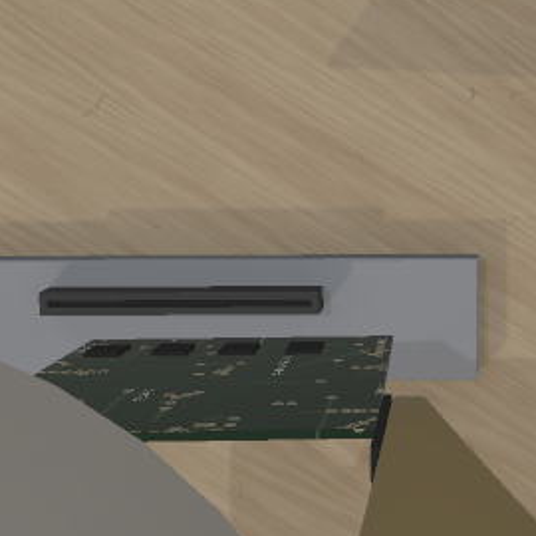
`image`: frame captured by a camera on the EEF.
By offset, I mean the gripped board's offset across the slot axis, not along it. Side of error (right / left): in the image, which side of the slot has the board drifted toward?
Right
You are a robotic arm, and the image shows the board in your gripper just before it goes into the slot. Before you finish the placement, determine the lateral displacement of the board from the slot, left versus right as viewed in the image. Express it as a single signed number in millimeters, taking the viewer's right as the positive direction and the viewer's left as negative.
+23.2 mm
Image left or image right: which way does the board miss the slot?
Image right
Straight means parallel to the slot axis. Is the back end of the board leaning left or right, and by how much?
Right, 2°
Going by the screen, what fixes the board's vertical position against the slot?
Bring it higher
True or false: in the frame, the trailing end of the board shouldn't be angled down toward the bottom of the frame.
False
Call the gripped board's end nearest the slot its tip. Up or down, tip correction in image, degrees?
Up 3°
